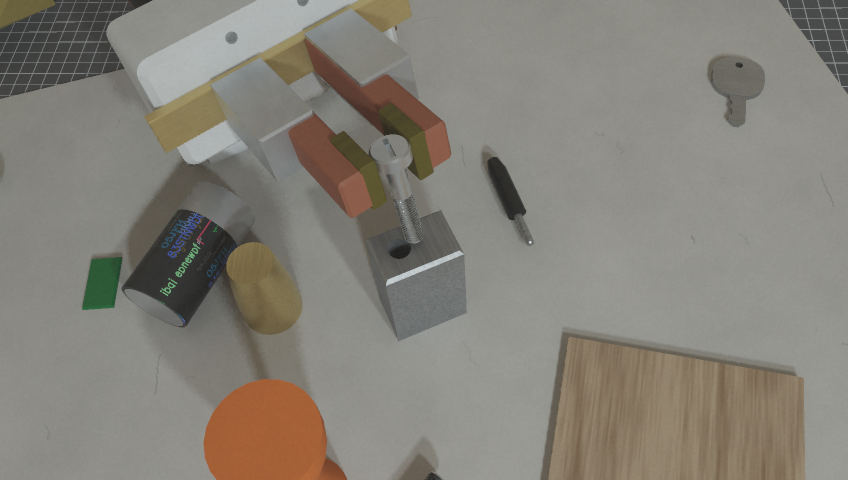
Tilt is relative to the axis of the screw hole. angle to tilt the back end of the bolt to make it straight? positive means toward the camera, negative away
+10°
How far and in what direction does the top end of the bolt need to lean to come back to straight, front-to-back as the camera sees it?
10° toward the camera
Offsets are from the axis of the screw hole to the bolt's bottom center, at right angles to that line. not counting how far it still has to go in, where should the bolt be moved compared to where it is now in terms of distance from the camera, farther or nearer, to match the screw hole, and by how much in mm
nearer, 3.2 mm
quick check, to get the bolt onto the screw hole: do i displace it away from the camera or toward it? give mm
toward the camera, 3.2 mm
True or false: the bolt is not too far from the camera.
False
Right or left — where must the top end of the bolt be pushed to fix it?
It must be pushed to the right.
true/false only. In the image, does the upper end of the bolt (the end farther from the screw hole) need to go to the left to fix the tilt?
false
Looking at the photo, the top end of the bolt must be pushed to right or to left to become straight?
right
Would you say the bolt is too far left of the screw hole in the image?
No
